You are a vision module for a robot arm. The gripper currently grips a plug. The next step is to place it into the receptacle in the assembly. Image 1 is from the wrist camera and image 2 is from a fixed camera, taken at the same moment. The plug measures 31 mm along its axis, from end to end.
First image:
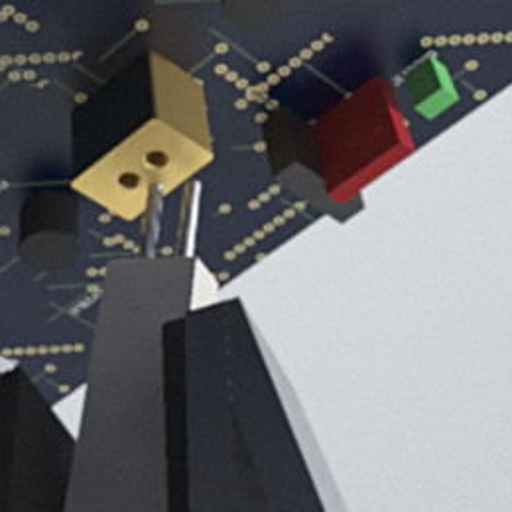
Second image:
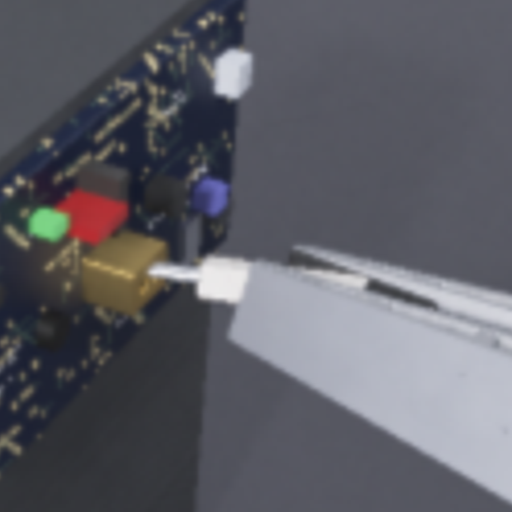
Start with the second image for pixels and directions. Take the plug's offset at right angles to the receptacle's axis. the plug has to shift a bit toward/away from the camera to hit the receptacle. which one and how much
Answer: away, 2 mm

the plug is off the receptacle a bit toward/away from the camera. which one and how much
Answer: toward, 2 mm

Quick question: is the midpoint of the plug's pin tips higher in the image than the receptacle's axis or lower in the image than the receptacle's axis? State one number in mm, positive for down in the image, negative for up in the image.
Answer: -2

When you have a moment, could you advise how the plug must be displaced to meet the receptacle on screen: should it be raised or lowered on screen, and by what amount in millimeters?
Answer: Lowered, 2 mm

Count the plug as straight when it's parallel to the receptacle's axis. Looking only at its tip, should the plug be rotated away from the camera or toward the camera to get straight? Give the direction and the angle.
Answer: Away from the camera, 15°

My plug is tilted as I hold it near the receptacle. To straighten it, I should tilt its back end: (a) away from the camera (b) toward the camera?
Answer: b

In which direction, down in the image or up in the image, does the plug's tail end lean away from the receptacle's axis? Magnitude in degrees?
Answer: up, 10°

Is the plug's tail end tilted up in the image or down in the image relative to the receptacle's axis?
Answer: up

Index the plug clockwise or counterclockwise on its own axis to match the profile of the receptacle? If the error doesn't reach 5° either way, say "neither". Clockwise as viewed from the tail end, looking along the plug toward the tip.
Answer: counterclockwise
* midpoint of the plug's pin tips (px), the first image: (174, 185)
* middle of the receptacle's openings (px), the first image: (142, 170)
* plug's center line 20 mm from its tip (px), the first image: (139, 440)
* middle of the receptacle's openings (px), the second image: (149, 279)
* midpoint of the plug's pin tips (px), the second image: (152, 269)
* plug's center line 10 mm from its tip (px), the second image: (221, 278)
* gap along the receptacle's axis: 1 mm
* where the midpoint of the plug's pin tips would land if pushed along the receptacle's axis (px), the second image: (147, 267)
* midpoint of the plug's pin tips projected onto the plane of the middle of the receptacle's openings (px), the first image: (173, 177)

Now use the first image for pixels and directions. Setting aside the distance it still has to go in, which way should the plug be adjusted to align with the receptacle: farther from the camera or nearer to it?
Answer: Nearer

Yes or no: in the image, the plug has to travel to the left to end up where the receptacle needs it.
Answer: Yes

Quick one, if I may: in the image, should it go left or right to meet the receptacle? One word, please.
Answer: left
